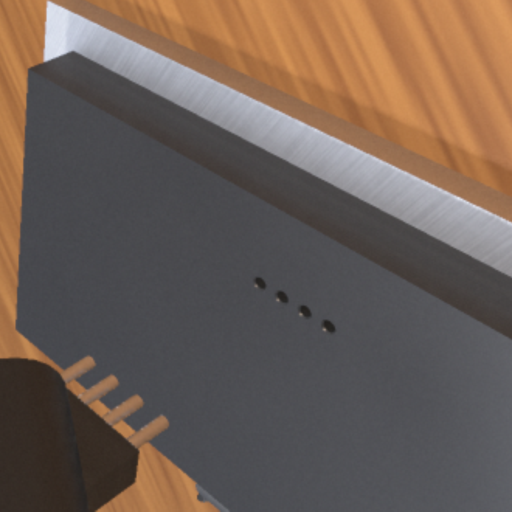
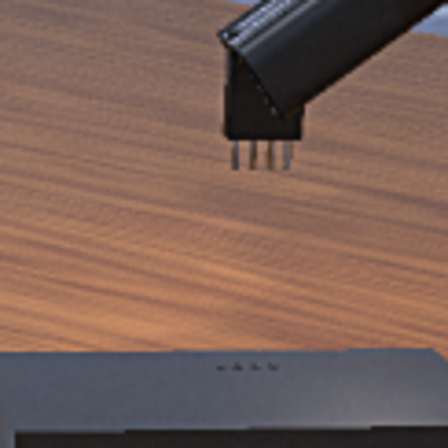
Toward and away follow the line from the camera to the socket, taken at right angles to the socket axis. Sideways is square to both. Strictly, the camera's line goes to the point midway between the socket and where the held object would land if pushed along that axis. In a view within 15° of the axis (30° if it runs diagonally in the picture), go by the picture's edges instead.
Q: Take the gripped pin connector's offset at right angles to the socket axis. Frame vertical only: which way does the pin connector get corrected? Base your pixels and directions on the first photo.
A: Toward the bottom

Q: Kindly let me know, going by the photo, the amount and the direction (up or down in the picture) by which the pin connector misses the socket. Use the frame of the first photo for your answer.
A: Up, 2.3 mm

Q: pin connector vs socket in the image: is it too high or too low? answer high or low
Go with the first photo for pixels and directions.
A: high

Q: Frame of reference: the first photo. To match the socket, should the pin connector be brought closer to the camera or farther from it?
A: Farther

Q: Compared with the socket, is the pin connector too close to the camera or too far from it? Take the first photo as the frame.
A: Too close
